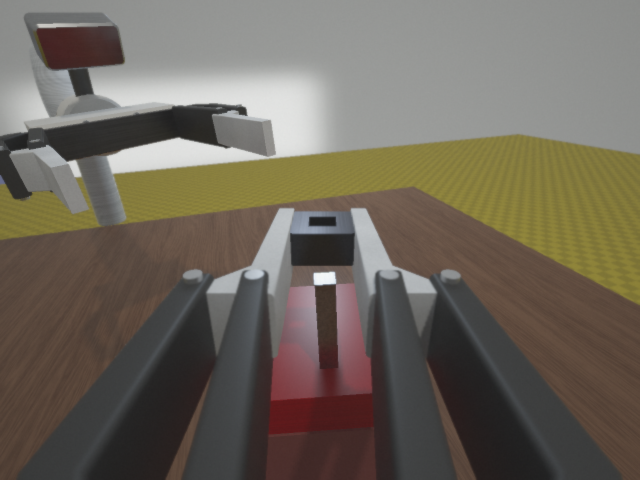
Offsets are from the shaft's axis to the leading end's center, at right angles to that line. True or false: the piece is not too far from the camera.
False
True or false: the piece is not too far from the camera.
False
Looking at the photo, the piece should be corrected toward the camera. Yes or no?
Yes
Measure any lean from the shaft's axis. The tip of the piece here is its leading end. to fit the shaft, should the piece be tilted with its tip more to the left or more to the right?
right
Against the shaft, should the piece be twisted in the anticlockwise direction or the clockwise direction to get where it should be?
anticlockwise
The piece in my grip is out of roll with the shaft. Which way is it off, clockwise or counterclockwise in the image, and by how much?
Clockwise, by 3°.
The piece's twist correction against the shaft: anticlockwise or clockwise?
The twist correction is anticlockwise.
